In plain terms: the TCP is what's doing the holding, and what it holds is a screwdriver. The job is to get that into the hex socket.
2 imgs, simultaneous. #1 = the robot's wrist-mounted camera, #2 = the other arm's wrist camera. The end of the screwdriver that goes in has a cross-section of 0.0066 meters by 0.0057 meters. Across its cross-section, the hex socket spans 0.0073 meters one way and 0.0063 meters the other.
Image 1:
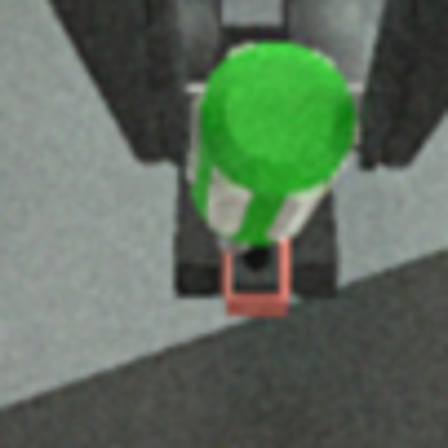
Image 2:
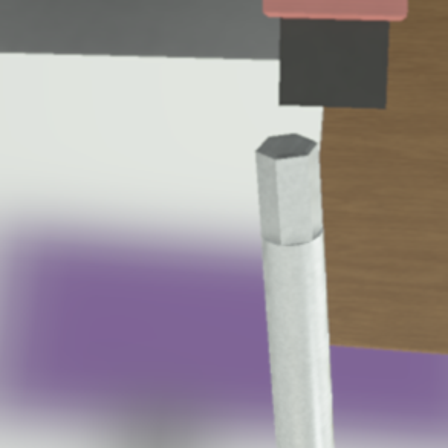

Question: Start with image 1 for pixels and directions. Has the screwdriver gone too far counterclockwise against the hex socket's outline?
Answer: Yes
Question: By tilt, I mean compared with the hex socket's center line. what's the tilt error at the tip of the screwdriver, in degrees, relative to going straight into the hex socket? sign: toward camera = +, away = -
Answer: -8°
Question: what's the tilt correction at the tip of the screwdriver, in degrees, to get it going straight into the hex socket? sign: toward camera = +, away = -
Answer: +8°
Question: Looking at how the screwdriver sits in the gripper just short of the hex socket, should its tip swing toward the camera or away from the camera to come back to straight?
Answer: Its tip should swing 8° toward the camera.
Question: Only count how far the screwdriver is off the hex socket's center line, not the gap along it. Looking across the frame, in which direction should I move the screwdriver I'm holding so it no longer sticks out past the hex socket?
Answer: To the right.
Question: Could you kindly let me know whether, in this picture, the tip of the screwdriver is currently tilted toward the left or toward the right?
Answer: The tip is tilted toward the left.
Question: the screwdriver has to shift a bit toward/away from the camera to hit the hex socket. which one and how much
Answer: toward, 1.8 mm
